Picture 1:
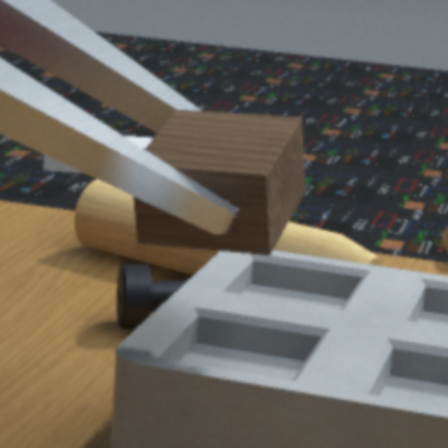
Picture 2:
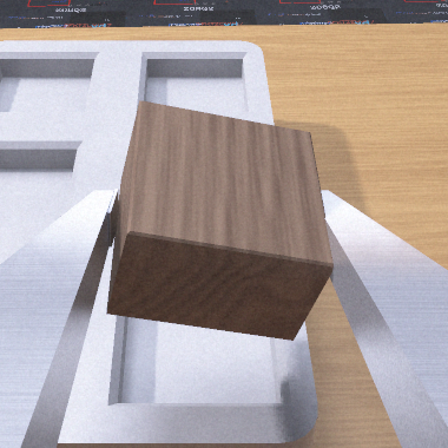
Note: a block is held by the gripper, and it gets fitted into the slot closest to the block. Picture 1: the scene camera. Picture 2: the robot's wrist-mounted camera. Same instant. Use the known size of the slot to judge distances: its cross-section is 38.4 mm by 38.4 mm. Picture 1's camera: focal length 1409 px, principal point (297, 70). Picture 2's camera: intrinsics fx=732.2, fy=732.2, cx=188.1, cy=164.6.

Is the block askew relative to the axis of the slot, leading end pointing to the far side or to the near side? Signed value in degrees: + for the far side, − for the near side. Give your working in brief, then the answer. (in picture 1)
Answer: If it were straight, the block would be seen about 74° from end-on
It's seen about 62° from end-on
Its top leans 74 - 62 = 12° to the near side, so its leading end points to the far side
=> 12
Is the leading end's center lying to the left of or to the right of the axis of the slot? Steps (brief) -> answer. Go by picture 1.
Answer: Leading end at (223, 218), slot at (241, 341)
Gap along the axis ≈ 35.3 mm
Pushed straight in, it lands at (215, 337)
Its miss has a component of 26.1 px left
Scale that way ≈ 3.52 px/mm
Offset = 26.1 / 3.52 = 7.4 mm
=> left
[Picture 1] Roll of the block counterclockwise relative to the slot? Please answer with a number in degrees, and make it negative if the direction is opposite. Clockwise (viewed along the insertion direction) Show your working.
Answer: Across its leading end, its midline runs from (162, 212) to (287, 223)
Matched to the slot, that would run from (162, 212) to (287, 223)
So it's rolled about 0°
=> 0
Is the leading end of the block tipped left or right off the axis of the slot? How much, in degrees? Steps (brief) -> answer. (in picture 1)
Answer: Leading end at (223, 218)
20 mm back along its center line: (219, 153)
If it were straight, that would be at (228, 148)
The difference has a component of 8.6 px left
At about 3.62 px/mm, that's 8.6 / 3.62 = 2.4 mm
Its top leans asin(2.4 / 20) = 7° that way, so its leading end points right
=> 7 deg right
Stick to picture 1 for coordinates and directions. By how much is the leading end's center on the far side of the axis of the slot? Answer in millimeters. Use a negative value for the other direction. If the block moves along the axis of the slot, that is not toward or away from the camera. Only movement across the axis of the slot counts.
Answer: 2.0
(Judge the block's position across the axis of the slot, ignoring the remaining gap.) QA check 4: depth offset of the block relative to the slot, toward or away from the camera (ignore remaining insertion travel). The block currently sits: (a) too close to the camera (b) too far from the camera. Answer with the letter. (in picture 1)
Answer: b
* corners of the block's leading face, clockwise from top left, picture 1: (183, 184), (303, 193), (269, 255), (139, 243)
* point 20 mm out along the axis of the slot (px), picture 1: (246, 274)
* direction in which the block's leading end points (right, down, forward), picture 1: [0.04, 0.93, 0.37]
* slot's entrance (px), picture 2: (198, 331)
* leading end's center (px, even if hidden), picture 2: (200, 255)
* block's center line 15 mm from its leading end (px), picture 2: (218, 207)
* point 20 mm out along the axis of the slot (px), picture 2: (199, 277)
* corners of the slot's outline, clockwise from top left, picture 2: (127, 275), (268, 275), (282, 398), (116, 398)
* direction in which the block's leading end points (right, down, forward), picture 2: [-0.23, 0.72, 0.65]
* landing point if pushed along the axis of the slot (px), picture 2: (199, 357)
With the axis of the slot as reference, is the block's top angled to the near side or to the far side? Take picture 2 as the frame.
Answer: near side
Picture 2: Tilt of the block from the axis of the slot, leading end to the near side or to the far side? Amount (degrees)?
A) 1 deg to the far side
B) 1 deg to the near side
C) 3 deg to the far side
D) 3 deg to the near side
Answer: C
